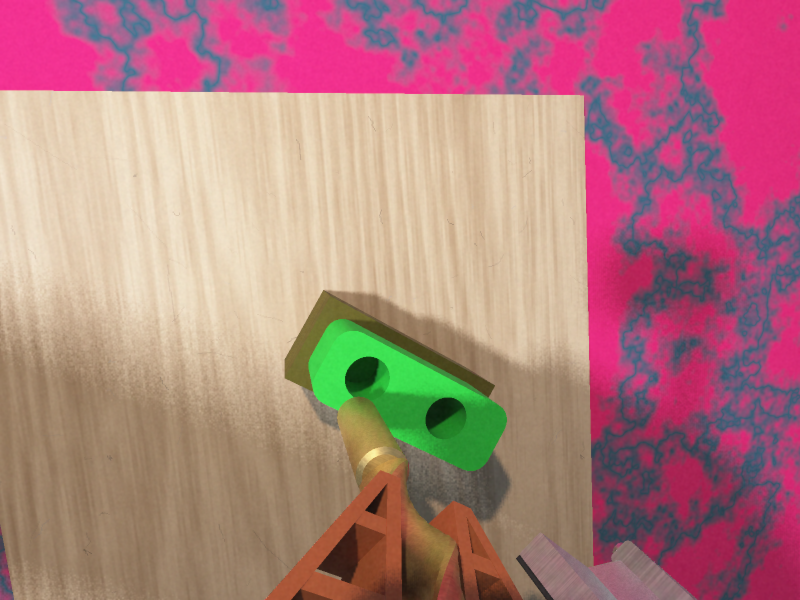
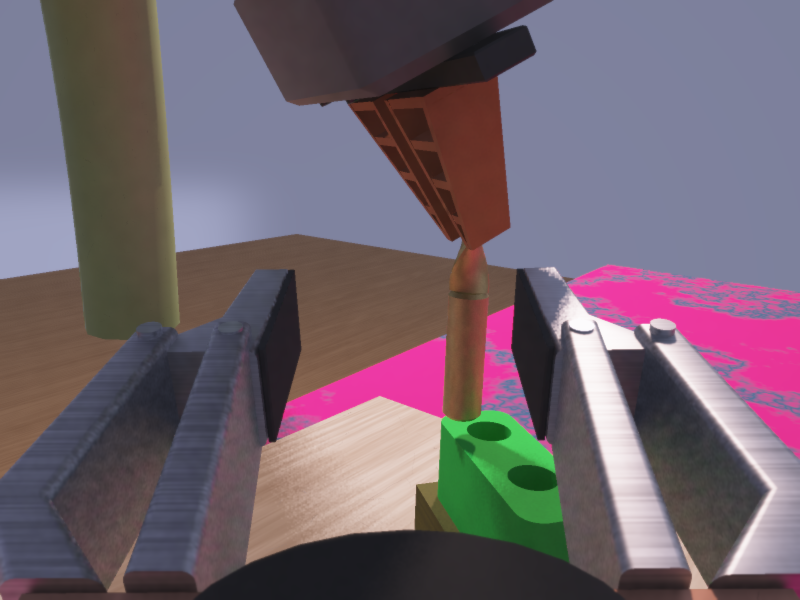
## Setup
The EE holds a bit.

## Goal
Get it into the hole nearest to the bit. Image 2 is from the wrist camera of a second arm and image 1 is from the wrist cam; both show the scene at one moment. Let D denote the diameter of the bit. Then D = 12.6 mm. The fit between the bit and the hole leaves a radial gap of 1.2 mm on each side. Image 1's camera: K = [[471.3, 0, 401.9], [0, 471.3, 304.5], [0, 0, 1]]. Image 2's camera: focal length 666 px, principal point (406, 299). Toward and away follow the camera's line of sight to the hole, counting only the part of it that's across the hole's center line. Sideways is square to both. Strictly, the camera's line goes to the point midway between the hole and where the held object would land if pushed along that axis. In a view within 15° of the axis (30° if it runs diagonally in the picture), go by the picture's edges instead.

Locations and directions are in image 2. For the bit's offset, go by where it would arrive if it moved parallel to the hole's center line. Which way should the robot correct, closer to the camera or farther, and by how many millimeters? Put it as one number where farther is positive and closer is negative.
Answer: +4.9 mm
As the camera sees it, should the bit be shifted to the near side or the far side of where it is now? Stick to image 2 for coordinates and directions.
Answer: the far side
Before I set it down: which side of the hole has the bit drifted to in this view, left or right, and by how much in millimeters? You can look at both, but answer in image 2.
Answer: Left, 9.3 millimeters
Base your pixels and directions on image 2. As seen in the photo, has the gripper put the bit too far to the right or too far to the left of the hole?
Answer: It has put it too far to the left.
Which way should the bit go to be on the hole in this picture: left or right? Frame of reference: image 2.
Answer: right
